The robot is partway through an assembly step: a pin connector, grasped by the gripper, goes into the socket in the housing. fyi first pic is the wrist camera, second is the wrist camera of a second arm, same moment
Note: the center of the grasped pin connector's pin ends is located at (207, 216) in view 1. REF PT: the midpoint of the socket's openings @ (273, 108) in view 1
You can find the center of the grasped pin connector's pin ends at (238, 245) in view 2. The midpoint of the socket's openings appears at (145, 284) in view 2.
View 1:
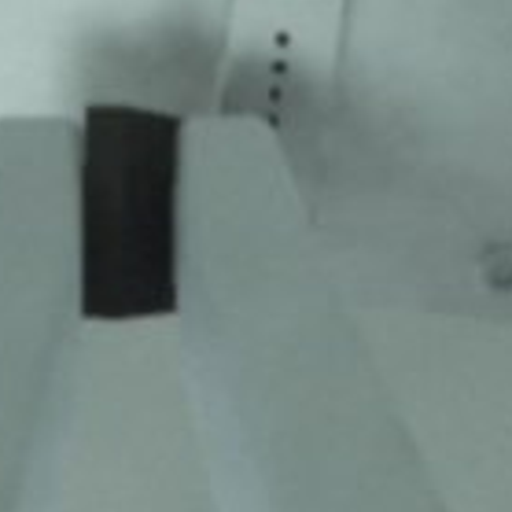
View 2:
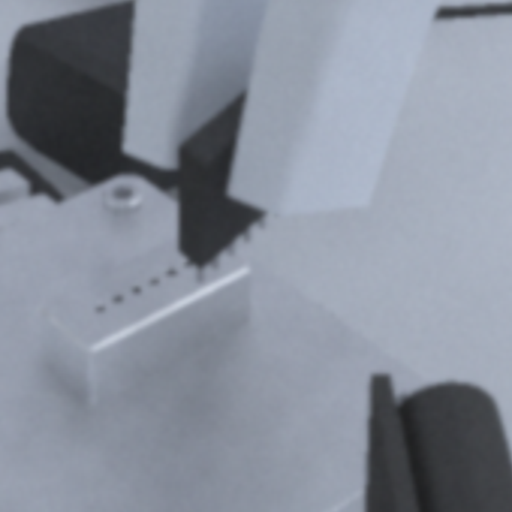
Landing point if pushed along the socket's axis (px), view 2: (238, 268)
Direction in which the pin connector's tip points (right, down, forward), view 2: [0.01, 0.49, 0.87]
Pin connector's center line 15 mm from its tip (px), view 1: (149, 214)
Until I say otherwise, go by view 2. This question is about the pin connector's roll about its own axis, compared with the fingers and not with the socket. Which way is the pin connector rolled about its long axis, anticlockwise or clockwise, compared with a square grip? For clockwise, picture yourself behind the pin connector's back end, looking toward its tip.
Clockwise
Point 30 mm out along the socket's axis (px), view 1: (272, 180)
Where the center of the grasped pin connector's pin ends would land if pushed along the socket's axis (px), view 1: (209, 207)
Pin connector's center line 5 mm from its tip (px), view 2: (240, 221)
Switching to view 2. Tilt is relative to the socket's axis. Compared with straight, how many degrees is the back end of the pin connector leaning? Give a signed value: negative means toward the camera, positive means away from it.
-21°
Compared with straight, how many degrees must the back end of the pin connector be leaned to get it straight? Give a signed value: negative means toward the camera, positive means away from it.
+21°
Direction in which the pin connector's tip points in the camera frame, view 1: [0.38, 0.04, 0.92]
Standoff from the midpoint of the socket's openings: 3.3 mm
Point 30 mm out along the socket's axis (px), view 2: (132, 50)
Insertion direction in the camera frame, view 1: [0.11, -0.21, 0.97]
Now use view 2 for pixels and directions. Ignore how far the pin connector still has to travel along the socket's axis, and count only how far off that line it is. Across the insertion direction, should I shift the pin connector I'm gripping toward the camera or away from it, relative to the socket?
I should shift it toward the camera.
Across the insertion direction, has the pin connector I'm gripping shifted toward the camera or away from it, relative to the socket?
It has shifted away from the camera.
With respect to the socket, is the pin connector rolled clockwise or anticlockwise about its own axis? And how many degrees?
7° anticlockwise
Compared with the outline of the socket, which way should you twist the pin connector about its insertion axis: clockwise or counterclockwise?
Twist it clockwise.
